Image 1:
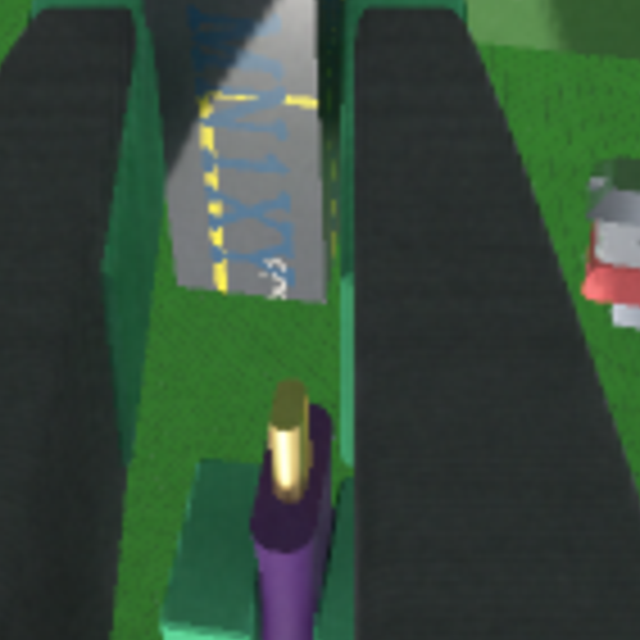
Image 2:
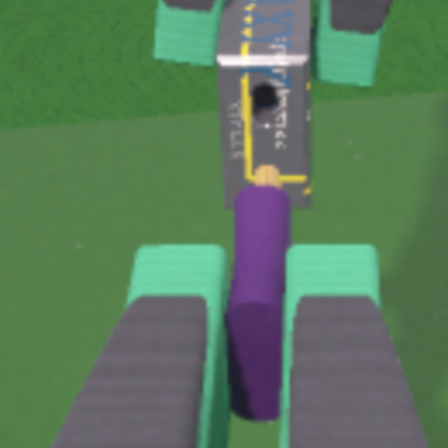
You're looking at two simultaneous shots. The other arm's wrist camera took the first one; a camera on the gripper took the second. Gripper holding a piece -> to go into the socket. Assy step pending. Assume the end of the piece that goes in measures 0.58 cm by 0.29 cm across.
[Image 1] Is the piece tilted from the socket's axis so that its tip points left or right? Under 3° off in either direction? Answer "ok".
ok
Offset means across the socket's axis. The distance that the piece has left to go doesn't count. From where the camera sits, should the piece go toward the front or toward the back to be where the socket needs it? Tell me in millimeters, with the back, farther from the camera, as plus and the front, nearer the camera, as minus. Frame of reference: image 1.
+2.3 mm
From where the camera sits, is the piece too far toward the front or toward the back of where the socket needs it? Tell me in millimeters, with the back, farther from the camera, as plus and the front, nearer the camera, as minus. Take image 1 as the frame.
-2.3 mm
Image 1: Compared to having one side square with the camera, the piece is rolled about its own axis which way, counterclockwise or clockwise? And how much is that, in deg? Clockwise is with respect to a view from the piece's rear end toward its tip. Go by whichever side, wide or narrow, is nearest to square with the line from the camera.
13° counterclockwise
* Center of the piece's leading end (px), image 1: [288, 404]
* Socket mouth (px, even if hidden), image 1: [269, 231]
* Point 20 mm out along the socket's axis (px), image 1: [279, 371]
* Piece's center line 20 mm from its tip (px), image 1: [295, 522]
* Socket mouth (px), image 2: [265, 105]
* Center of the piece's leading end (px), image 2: [267, 184]
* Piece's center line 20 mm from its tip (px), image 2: [261, 290]
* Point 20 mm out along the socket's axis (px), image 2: [259, 191]
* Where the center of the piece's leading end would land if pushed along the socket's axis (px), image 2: [273, 91]
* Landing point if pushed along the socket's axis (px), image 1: [278, 253]
